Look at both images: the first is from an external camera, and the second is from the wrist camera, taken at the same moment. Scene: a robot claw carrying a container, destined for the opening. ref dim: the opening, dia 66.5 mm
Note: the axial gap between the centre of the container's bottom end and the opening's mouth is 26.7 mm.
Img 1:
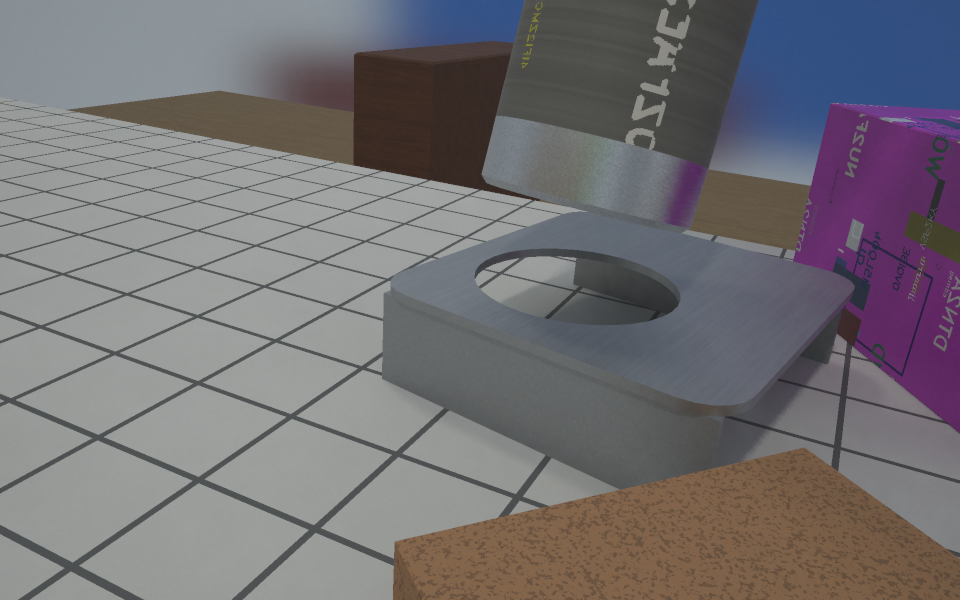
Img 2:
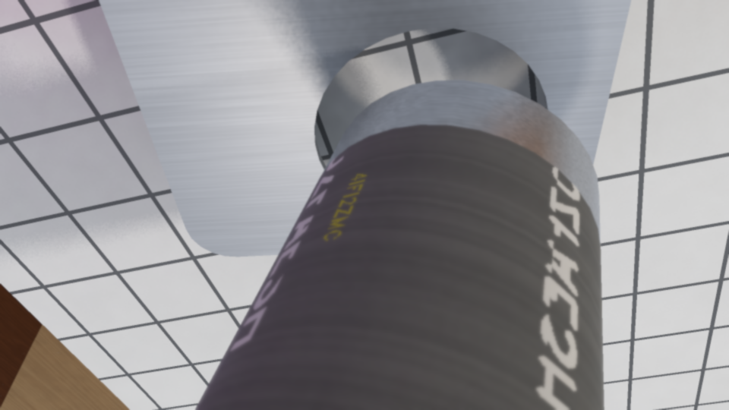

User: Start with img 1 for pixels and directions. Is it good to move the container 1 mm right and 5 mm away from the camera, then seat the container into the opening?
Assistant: Not yet. Swing the container's rear end 8° left and 13° towards the camera, pivoting on its leading end. Then make that move, and slide it straight in.
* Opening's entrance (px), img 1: (576, 282)
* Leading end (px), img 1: (582, 206)
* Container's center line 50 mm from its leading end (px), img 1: (628, 41)
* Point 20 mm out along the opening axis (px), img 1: (583, 223)
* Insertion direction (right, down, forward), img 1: [-0.07, 0.92, 0.38]
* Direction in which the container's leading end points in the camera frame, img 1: [-0.24, 0.95, 0.18]
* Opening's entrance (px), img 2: (430, 137)
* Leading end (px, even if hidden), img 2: (459, 192)
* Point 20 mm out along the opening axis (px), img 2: (436, 181)
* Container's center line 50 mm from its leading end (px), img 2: (418, 357)
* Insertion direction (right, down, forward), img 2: [0.00, -0.66, 0.75]
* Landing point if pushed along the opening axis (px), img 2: (448, 131)
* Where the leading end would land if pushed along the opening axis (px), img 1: (572, 287)
